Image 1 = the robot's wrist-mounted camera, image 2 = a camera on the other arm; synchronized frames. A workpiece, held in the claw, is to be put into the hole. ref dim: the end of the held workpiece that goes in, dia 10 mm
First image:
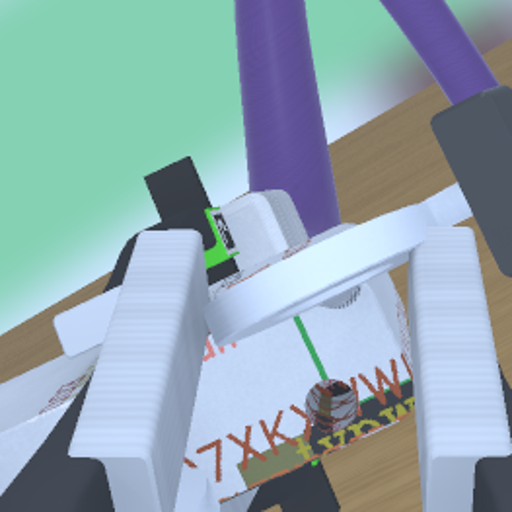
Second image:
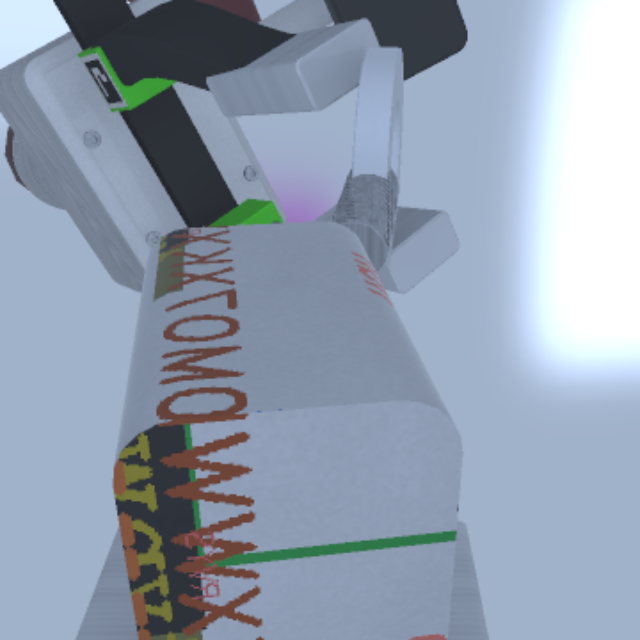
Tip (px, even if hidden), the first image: (337, 284)
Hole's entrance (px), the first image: (331, 405)
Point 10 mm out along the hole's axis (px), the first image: (329, 426)
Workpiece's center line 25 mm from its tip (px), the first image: (330, 278)
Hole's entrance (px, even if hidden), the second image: (214, 336)
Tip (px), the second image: (355, 250)
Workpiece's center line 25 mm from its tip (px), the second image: (372, 187)
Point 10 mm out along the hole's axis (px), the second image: (213, 309)
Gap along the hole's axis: 1.5 mm
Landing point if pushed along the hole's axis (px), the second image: (357, 254)
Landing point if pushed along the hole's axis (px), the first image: (337, 282)

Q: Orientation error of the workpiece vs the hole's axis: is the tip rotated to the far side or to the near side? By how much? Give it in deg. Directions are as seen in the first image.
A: 17° to the far side

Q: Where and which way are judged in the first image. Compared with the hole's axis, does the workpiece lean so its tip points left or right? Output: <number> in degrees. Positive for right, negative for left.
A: 3

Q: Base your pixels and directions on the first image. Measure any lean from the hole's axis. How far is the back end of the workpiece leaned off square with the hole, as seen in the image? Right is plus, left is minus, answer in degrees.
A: -3°

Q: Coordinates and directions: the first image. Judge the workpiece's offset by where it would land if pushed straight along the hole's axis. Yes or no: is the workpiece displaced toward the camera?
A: Yes

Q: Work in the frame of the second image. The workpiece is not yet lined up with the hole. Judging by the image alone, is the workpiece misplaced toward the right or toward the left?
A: Toward the right

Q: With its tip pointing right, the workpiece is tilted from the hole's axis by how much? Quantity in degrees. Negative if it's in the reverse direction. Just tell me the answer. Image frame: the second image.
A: -17

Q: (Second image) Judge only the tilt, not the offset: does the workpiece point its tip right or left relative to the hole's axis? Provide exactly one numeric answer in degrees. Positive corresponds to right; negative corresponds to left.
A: -17
